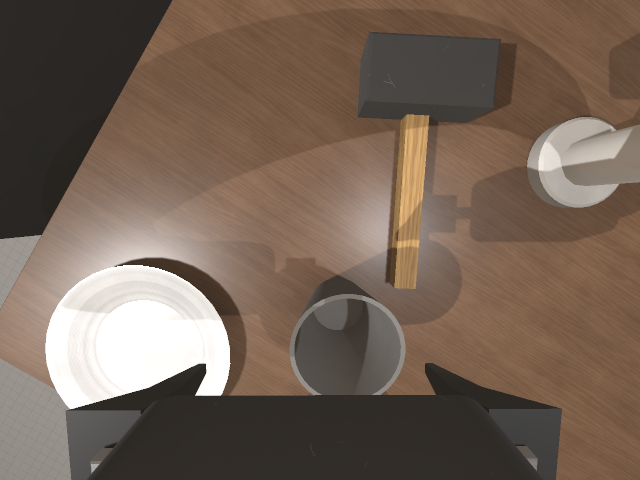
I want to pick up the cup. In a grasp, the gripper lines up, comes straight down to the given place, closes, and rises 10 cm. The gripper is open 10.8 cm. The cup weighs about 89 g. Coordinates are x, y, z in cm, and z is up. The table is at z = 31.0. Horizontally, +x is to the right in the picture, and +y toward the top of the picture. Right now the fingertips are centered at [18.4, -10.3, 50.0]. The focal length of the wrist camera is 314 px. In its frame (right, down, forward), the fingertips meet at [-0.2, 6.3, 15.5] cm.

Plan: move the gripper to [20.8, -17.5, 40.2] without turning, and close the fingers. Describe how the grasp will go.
It slips out as the fingers close.

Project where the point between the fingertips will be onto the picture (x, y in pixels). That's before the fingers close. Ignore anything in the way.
[345, 390]

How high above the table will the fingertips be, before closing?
9.2 cm
